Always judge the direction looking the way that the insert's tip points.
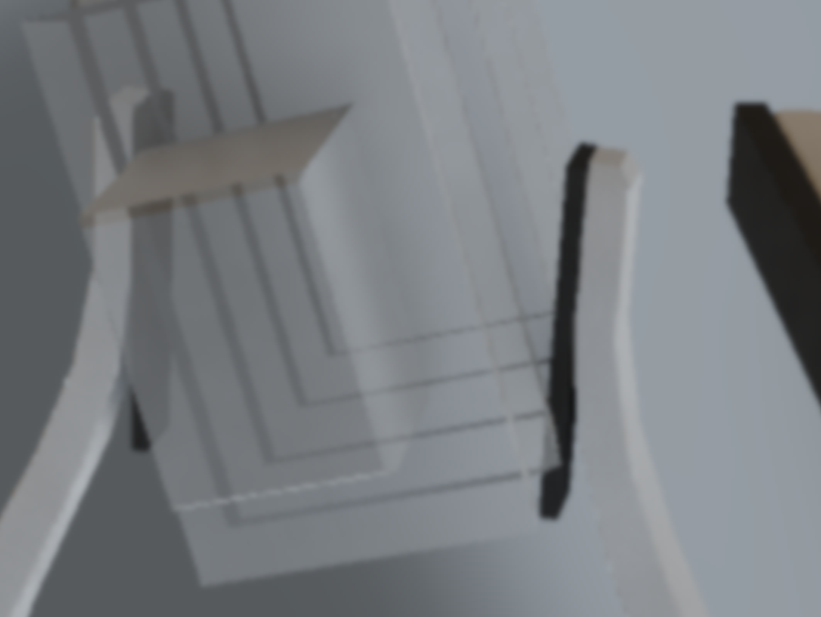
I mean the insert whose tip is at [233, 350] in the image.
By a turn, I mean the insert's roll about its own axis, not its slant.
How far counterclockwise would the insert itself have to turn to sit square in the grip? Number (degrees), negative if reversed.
+19
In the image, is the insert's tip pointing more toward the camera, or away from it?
Toward
